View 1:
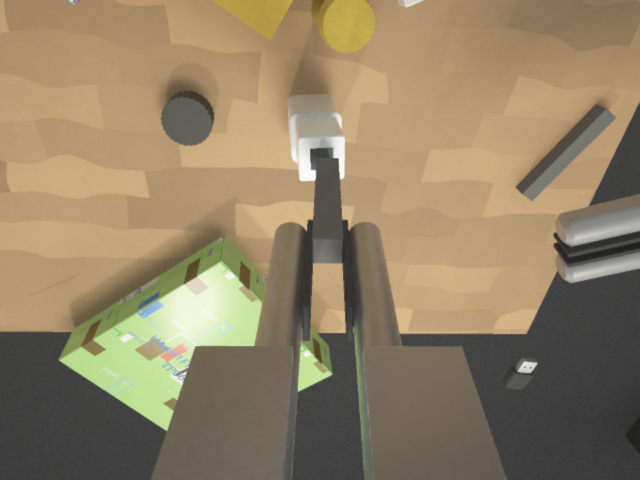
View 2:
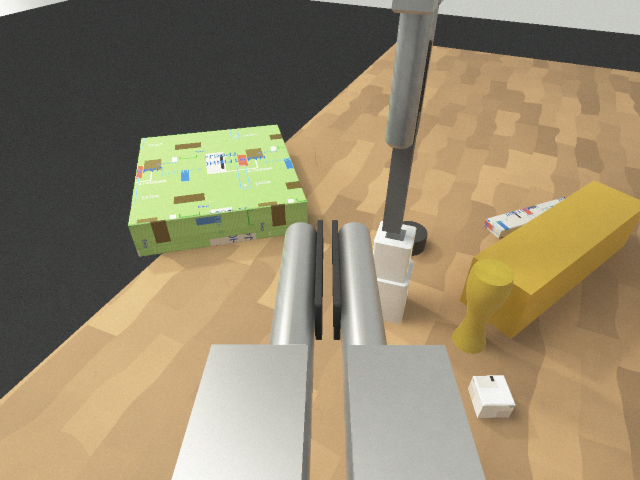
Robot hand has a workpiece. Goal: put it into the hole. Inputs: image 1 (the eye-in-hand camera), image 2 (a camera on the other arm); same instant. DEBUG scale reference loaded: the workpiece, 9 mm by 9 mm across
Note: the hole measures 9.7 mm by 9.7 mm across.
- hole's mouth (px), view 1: x=321, y=159
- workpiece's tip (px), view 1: x=327, y=168
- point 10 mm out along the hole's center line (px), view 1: x=324, y=169
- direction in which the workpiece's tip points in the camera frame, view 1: [0.01, -0.55, 0.84]
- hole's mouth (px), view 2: x=395, y=233
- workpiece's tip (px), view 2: x=392, y=228
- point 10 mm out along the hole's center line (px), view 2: x=398, y=218
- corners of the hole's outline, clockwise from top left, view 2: x=388, y=226, x=406, y=230, x=403, y=241, x=384, y=237
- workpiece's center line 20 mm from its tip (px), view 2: x=397, y=193
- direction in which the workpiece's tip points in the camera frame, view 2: [-0.03, 0.83, 0.55]
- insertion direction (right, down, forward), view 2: [0.00, 0.77, 0.64]
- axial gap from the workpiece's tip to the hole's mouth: 4.4 mm
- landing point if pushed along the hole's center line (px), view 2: x=391, y=235
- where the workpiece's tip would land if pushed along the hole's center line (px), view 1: x=326, y=163
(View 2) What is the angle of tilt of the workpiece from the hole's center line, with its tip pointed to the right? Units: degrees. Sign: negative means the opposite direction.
-0.2
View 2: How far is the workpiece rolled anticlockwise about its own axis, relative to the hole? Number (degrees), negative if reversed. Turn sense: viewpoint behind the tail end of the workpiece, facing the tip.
0.0
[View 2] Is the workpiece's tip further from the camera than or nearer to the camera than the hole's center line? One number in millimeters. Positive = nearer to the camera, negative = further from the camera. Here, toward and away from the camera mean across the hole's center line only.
1.6
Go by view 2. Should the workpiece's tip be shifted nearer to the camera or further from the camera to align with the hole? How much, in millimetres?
1.6 mm further
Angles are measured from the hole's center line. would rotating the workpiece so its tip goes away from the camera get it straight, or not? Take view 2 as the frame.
yes
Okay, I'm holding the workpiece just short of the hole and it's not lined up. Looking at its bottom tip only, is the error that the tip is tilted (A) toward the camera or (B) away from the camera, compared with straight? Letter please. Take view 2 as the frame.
A
